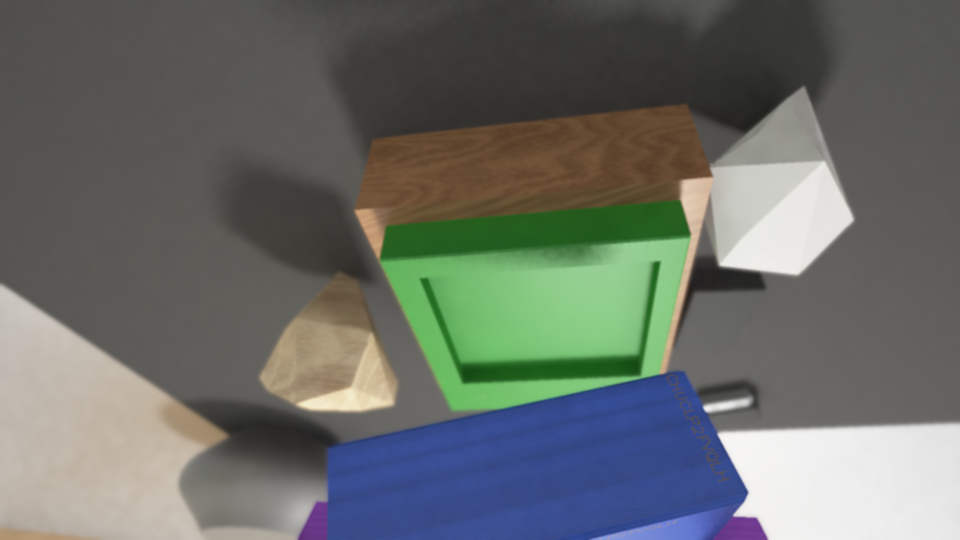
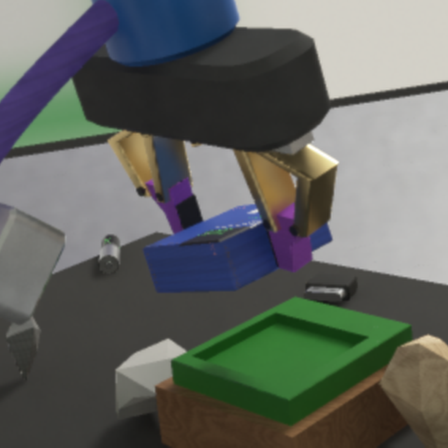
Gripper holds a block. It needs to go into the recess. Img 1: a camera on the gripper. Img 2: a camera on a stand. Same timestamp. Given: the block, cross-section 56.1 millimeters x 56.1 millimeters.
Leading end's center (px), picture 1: x=514, y=474
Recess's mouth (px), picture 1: x=543, y=333
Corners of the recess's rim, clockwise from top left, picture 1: x=419, y=278, x=661, y=260, x=641, y=376, x=462, y=384
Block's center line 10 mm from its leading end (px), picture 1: x=527, y=527
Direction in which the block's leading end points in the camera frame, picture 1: [-0.20, -0.72, 0.67]
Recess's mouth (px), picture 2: x=280, y=346
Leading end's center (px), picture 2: x=244, y=267
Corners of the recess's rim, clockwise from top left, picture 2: x=191, y=356, x=275, y=312, x=370, y=337, x=286, y=387
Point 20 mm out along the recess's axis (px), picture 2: x=275, y=304
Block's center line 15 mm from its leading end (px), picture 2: x=233, y=234
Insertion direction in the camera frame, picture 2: [0.12, 0.98, 0.13]
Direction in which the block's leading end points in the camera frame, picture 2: [0.31, 0.95, -0.01]
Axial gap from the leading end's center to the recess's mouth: 4.56 cm
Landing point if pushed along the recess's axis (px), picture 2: x=256, y=368
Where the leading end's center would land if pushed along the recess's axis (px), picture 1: x=513, y=286
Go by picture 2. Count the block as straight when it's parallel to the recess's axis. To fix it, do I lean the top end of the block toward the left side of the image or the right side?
Right side
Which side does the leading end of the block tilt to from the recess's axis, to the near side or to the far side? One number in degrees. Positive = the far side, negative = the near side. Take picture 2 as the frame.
-8
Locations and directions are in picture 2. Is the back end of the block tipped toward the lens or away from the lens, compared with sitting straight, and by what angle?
Away from the lens, 8°
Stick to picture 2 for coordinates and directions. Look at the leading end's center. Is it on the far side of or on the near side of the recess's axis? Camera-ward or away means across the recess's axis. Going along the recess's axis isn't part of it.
Near side
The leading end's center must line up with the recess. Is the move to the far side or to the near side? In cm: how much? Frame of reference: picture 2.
2.03 cm to the far side
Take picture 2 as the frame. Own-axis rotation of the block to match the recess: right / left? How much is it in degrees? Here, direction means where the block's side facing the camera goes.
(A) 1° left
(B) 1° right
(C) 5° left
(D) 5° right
D
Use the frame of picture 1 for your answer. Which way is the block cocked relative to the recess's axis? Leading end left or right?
Left
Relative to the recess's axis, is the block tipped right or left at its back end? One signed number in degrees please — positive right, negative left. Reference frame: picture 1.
13
